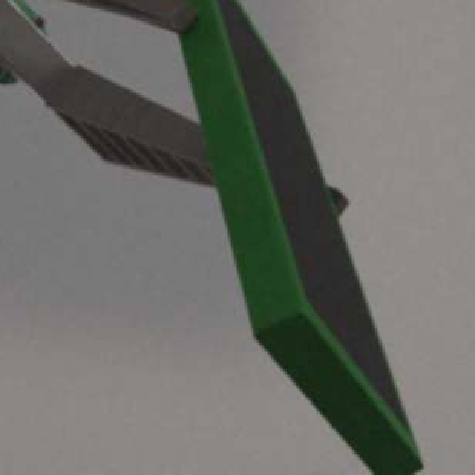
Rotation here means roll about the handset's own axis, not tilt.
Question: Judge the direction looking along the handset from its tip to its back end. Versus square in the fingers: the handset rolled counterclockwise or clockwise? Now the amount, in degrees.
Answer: clockwise, 5°
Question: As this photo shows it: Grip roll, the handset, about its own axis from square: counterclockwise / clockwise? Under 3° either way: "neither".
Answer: clockwise
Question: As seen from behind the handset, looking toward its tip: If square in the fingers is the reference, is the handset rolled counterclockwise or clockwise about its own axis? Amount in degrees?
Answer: counterclockwise, 5°
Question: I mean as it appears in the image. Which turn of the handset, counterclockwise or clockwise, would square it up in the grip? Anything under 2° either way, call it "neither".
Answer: counterclockwise
